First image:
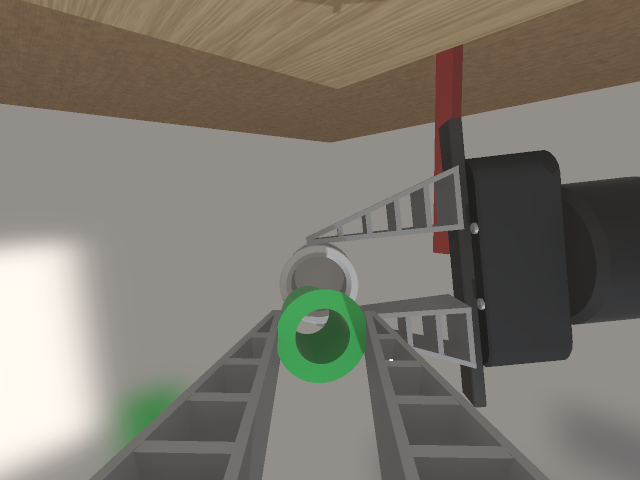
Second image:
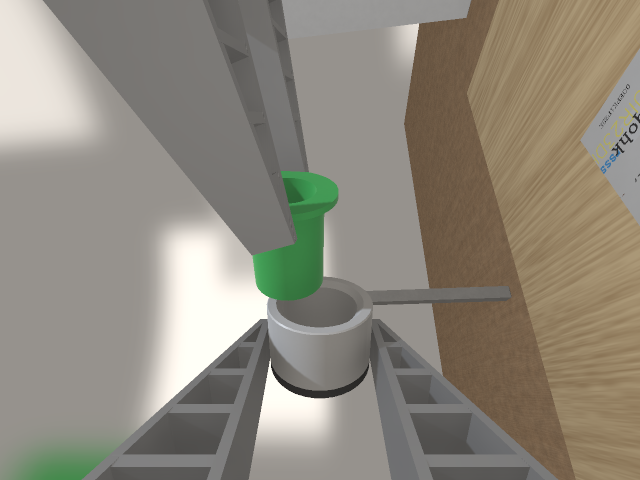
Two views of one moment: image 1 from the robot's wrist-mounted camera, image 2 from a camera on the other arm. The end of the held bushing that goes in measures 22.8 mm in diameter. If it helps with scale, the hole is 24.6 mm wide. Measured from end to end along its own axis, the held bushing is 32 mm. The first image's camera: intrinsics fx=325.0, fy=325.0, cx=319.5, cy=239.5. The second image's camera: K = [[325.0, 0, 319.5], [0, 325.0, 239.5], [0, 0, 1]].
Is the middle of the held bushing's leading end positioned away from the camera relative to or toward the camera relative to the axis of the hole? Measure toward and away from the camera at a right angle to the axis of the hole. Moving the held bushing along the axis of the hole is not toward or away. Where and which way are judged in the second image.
Away
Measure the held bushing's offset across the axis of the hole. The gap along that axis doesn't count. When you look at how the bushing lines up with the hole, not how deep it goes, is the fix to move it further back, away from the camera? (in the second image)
No
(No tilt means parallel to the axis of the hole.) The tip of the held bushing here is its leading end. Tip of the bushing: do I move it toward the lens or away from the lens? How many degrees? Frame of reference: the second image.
Toward the lens, 11.2°
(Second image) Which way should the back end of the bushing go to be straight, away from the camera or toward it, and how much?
Away from the camera, 11.2 degrees.
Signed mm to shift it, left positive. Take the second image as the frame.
-10 mm
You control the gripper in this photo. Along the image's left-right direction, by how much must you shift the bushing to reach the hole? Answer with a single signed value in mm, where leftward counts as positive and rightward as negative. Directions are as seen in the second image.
-10 mm
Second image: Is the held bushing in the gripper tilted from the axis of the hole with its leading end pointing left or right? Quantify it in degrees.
0.0 degrees
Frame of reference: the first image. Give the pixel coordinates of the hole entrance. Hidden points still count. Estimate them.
x=318, y=284
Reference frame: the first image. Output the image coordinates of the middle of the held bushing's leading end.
x=308, y=312
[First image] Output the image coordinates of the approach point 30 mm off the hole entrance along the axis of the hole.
x=318, y=301
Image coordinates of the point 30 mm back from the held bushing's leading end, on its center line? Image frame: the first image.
x=321, y=334
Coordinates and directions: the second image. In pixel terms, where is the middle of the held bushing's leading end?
x=289, y=277
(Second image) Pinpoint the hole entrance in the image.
x=319, y=300
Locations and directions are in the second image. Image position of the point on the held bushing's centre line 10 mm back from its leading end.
x=288, y=253
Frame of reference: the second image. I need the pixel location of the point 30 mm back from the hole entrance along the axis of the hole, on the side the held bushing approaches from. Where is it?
x=319, y=213
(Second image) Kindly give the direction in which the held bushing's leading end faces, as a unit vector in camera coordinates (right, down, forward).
[-0.01, 0.84, 0.54]
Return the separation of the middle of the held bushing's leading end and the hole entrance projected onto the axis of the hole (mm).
6 mm
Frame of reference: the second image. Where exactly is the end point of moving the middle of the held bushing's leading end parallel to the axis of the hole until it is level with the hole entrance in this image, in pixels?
x=290, y=291
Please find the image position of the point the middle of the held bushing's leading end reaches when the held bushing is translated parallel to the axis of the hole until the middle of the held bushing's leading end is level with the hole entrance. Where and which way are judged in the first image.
x=308, y=309
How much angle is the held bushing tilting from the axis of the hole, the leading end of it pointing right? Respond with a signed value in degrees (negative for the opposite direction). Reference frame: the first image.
-11.0
